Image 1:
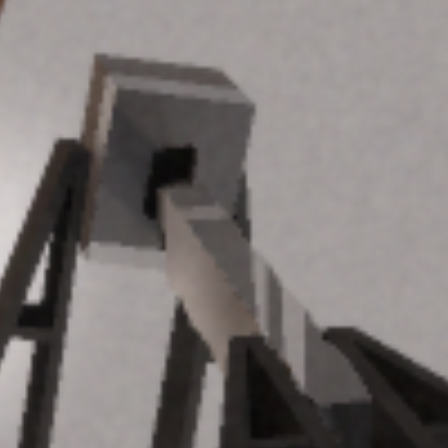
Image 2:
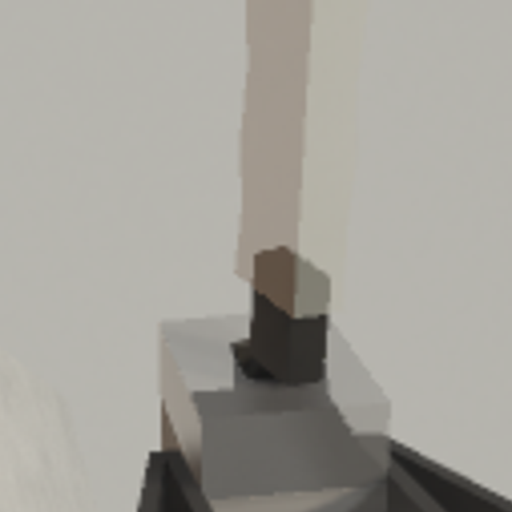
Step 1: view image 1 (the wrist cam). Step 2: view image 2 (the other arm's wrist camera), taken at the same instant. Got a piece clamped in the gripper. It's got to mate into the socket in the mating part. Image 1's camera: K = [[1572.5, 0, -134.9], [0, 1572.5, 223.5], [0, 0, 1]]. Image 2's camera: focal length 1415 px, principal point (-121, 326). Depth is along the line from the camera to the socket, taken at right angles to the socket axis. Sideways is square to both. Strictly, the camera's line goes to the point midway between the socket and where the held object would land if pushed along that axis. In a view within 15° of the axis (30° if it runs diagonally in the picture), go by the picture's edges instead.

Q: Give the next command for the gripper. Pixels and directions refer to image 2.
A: Swing the piece's tail end 2° left, pivoting on its tip. Turn it 13° clockwise, as seen from its tail end. Move the piece 1.9 mm left and 3.6 mm away from the camera. Then push it straight in.
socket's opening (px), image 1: (169, 184)
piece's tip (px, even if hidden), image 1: (172, 214)
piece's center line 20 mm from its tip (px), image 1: (205, 261)
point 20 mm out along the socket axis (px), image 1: (195, 228)
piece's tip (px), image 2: (283, 366)
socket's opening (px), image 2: (265, 358)
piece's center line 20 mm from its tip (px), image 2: (293, 187)
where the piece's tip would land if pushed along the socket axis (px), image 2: (283, 373)
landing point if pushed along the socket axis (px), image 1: (171, 212)
